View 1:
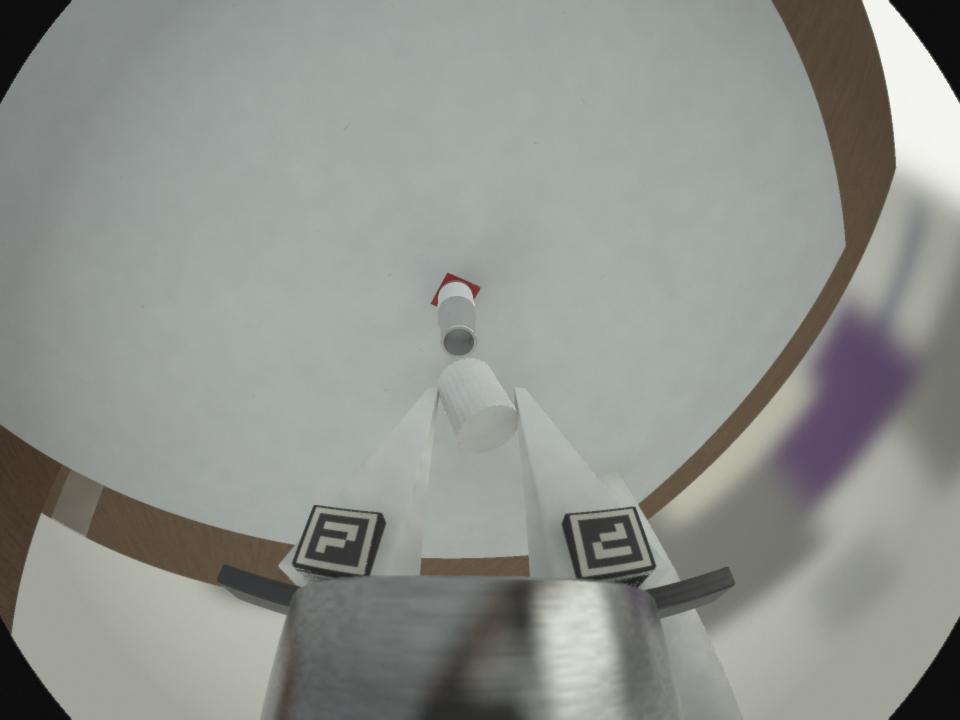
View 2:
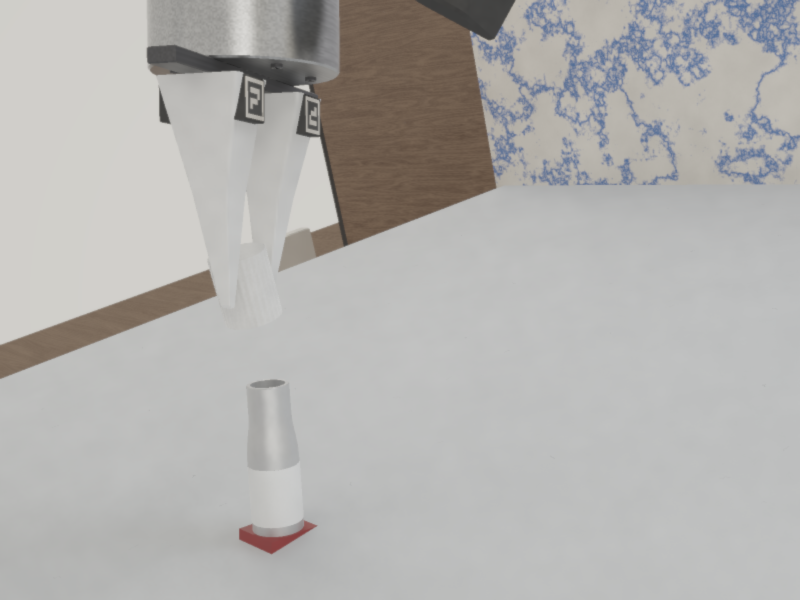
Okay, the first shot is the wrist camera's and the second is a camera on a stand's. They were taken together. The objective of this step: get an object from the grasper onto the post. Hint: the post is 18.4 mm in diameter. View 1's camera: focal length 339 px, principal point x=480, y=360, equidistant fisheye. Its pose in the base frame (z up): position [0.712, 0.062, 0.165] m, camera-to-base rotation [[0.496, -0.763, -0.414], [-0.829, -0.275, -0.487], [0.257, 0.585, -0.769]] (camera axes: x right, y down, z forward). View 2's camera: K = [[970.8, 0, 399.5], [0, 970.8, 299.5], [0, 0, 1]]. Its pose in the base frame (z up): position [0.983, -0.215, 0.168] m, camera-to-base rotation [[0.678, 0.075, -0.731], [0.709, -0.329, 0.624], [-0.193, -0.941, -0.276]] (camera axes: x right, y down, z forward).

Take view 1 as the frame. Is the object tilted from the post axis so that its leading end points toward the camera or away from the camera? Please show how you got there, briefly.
Leading end at x=464, y=382
20 mm back along its center line: x=480, y=413
If it were straight, that would be at x=467, y=412
The difference has a component of 3.3 px away from the camera
At about 2.0 px/mm, that's 3.3 / 2.0 = 1.6 mm
Its tail end leans asin(1.6 / 20) = 5° that way, so its leading end points toward the camera
Answer: Toward
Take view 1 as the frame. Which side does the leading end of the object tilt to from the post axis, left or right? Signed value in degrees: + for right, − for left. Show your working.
Leading end at x=464, y=382
20 mm back along its center line: x=480, y=413
If it were straight, that would be at x=467, y=412
The difference has a component of 13.1 px right
At about 2.65 px/mm, that's 13.1 / 2.65 = 4.9 mm
Its tail end leans asin(4.9 / 20) = 14° that way, so its leading end points left
Answer: -14
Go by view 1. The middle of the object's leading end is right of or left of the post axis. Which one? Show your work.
Leading end at x=464, y=382, post at x=458, y=342
Gap along the axis ≈ 28.9 mm
Pushed straight on, it lands at x=461, y=348
Its miss has a component of 2.3 px right
Scale that way ≈ 2.03 px/mm
Offset = 2.3 / 2.03 = 1.1 mm
Answer: Right
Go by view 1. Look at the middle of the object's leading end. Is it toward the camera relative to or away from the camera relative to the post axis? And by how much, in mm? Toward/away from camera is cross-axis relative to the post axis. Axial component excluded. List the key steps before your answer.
View 1: leading end at x=464, y=382, post at x=458, y=342
View 2: leading end at x=253, y=317, post at x=267, y=383
Let g be the gap along the axis, d the offset away from view 1's camera, and s the offset to the right in view 1
s ≈ 1.1 mm
In view 1 it looks 16.9 mm out along the axis: 0.48 g + 0.88 d - 0.01 s = 16.9
In view 2 it looks 28.3 mm out along the axis: 0.97 g + 0.09 d - 0.21 s = 28.3
Solving: g = 29.1 mm, d = 3.3 mm
Answer: 3.3 mm away
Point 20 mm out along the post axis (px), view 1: x=460, y=364
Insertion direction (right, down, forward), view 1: [-0.09, -0.52, 0.85]
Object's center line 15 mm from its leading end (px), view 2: x=245, y=284
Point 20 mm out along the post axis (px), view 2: x=264, y=337
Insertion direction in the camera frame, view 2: [0.05, 0.99, 0.15]
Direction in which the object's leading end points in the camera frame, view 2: [0.19, 0.91, 0.36]
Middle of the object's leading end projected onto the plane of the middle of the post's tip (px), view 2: x=259, y=384
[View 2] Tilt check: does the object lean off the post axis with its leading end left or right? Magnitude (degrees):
10 degrees right
